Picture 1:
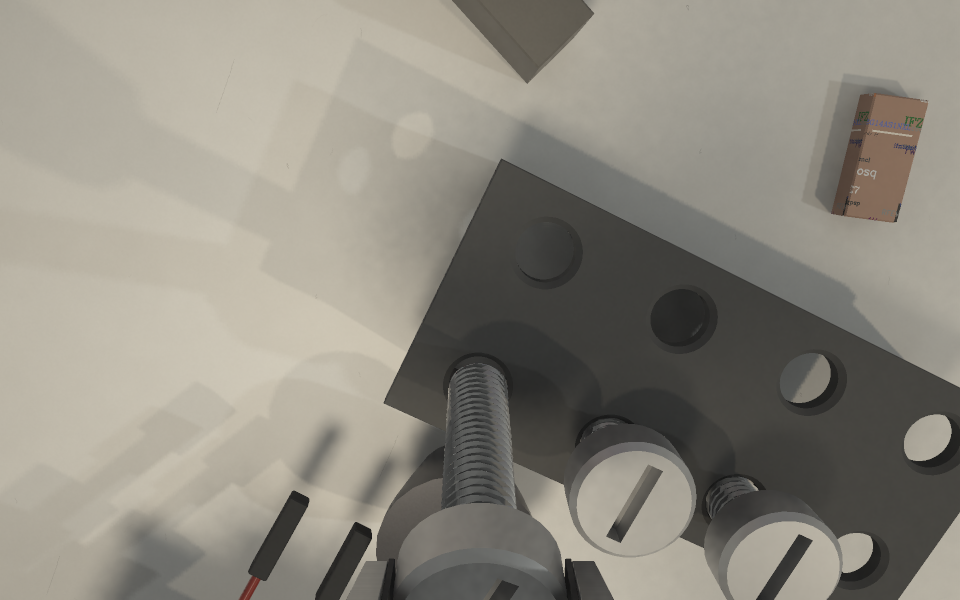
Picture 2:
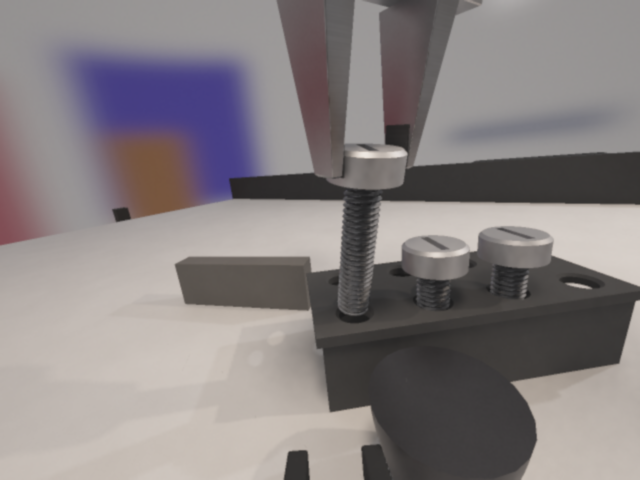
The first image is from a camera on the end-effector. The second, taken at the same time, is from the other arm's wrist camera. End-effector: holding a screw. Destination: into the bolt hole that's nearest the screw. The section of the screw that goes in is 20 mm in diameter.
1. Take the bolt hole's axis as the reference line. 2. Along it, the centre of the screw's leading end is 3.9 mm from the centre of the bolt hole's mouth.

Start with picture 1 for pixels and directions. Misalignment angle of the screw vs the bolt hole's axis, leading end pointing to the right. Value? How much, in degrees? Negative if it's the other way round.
-1
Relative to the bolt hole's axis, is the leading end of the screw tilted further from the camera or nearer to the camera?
Nearer
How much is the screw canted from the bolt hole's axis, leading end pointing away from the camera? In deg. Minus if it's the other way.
-11
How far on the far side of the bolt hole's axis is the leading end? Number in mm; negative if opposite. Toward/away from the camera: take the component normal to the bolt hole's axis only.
-1
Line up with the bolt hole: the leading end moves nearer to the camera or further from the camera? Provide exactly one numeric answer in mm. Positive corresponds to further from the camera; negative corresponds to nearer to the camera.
1
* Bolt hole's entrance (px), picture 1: (478,386)
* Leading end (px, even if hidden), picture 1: (477,386)
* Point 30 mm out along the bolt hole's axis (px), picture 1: (477,420)
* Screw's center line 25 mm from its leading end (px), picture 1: (478,429)
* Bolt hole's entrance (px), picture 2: (354,312)
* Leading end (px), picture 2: (352,305)
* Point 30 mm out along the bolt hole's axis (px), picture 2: (351,268)
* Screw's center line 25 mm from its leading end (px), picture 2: (355,272)
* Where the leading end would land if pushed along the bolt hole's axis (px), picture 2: (353,311)
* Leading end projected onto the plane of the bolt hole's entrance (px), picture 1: (477,382)
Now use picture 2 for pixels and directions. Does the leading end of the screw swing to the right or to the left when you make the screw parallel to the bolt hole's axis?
Right
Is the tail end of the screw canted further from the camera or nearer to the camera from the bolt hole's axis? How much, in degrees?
9° nearer
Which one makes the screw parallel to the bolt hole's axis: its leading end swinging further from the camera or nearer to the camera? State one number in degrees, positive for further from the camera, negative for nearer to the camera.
-9
